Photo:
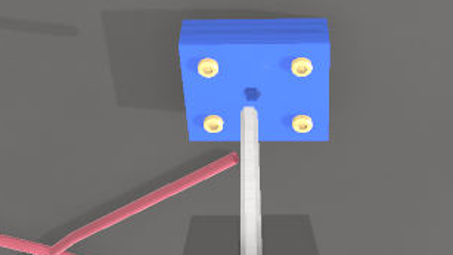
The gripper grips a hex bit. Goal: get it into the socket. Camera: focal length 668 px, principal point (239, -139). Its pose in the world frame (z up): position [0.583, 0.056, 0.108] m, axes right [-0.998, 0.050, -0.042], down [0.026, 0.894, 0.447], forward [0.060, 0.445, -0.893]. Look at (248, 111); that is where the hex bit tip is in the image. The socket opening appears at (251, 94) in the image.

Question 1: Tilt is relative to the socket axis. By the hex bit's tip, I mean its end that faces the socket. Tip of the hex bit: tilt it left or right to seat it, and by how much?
Right by 2.3°
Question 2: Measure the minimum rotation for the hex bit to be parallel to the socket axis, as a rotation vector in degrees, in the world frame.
[-1, 2, 0]
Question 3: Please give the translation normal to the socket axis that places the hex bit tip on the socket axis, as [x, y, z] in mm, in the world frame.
[0.0, 4.7, 0.0]
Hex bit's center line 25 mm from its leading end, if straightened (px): (244, 237)
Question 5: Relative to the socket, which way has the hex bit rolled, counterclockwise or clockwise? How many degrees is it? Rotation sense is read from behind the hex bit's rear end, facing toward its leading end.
Hard to tell from this view: probably between 25.0 degrees clockwise and 4.0 degrees counterclockwise. A closer look or another angle would help.
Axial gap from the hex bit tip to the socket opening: 8.9 mm
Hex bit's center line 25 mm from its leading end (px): (250, 235)
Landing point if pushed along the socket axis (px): (250, 76)
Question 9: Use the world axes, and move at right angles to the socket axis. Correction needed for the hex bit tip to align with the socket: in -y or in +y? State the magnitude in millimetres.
+y, 4.7 mm
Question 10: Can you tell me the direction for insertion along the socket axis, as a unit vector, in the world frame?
[0.00, 0.00, -1.00]
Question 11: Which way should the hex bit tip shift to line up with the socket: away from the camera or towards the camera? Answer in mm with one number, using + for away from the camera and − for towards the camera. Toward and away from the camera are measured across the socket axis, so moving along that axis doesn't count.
4.7
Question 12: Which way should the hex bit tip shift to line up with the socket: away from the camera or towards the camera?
Away
